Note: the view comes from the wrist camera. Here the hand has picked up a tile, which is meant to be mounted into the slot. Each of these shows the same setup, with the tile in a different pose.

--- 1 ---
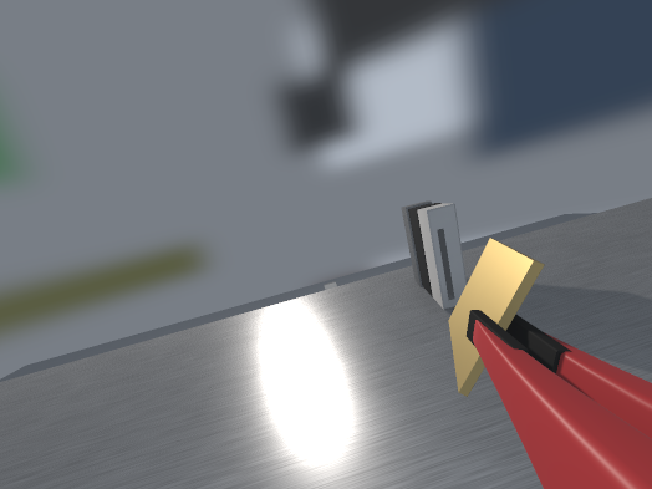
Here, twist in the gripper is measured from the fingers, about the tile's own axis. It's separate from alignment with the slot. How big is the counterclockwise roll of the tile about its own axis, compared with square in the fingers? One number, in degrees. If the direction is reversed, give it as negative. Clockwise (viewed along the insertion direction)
-17

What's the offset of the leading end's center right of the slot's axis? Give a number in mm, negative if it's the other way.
0

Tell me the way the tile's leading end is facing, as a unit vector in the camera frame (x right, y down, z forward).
[0.31, -0.24, 0.92]

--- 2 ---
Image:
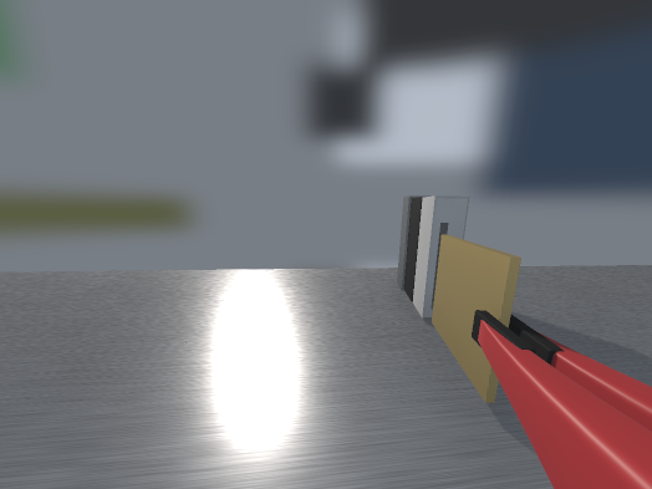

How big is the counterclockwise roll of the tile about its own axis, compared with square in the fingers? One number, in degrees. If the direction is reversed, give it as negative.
0

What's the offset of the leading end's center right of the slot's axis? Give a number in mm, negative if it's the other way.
-3

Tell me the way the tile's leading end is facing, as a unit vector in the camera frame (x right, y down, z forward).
[0.07, -0.26, 0.96]

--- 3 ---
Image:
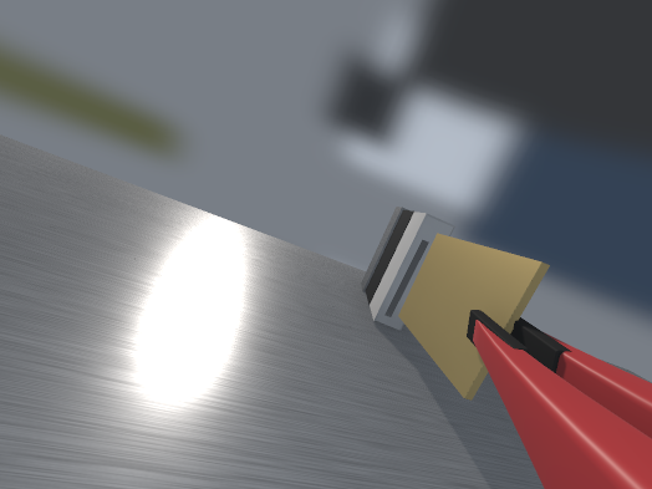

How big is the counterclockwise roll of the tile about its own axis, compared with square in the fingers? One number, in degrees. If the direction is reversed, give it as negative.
-20

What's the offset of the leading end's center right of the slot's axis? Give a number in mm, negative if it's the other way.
5

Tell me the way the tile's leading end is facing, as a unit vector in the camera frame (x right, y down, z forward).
[-0.09, -0.29, 0.95]

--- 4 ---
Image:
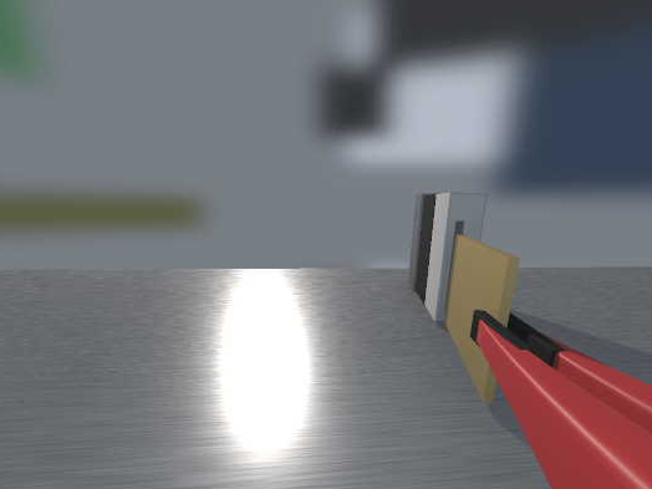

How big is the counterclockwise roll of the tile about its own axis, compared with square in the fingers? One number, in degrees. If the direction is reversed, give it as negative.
0

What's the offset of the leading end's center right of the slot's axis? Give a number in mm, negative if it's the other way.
-1

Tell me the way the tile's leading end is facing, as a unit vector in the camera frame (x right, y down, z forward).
[0.17, -0.26, 0.95]

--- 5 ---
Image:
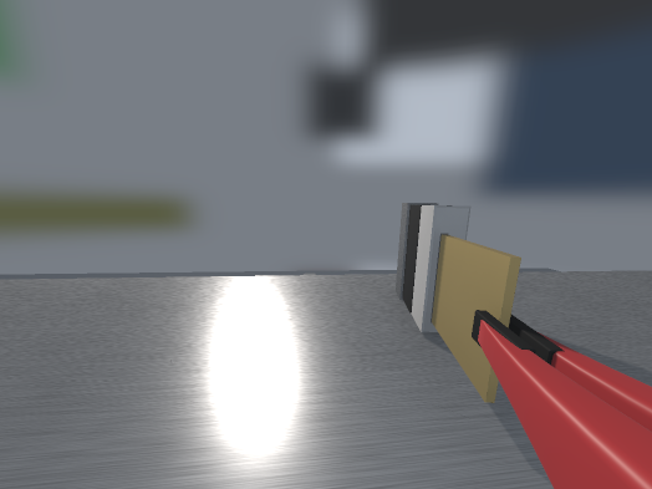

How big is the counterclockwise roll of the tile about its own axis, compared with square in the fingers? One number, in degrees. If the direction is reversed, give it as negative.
0

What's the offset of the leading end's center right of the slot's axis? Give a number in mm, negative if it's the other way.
0

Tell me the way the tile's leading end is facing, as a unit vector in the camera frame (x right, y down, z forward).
[0.07, -0.26, 0.96]

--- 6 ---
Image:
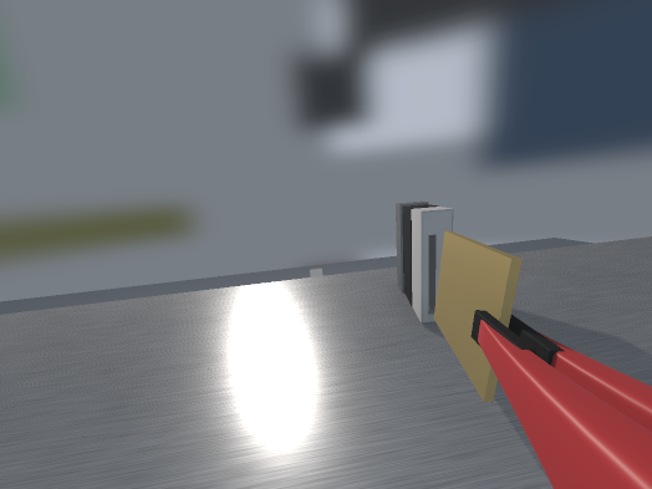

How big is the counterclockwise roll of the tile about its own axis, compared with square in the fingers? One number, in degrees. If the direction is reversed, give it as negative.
0

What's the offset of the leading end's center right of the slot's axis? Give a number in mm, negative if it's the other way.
-1

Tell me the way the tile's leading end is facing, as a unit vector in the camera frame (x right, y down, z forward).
[0.09, -0.29, 0.95]

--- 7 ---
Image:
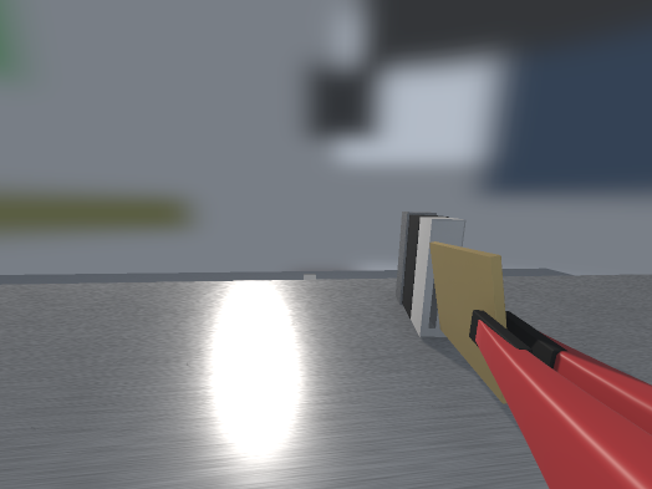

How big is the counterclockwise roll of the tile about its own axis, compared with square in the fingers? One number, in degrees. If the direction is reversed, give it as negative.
12

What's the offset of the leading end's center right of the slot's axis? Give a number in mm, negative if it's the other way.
-3

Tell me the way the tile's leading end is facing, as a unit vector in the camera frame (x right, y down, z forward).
[0.06, -0.21, 0.98]

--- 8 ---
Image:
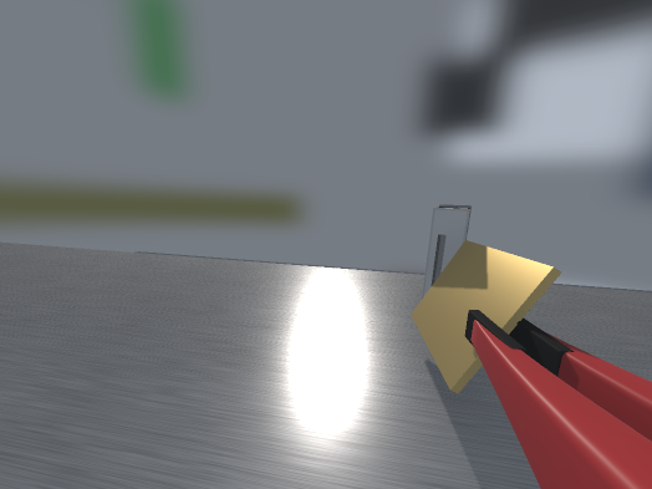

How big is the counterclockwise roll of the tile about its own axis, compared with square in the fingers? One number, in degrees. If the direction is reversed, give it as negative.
-30

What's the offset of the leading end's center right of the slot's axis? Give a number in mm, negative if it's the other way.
3

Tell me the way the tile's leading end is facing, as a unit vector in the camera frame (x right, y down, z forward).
[0.07, -0.26, 0.96]
